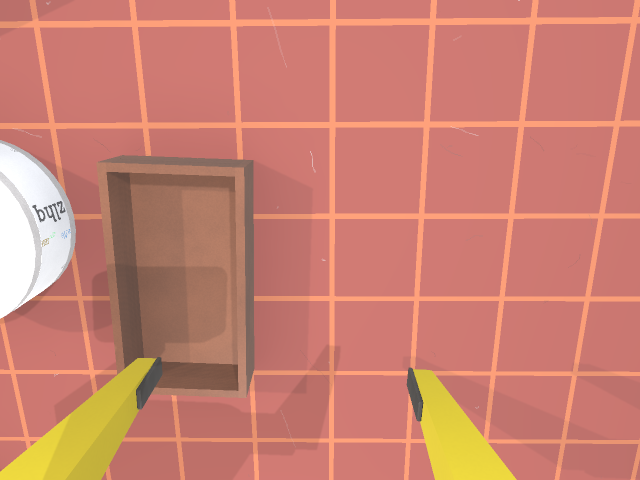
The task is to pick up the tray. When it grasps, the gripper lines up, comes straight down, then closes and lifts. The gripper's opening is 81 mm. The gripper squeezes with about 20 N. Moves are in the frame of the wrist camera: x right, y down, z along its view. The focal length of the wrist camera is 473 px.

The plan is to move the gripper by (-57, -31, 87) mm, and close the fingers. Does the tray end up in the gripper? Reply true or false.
true

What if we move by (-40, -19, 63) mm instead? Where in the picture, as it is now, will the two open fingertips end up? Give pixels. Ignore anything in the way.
(120, 288) and (295, 296)

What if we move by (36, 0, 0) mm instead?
(271, 365) and (516, 376)
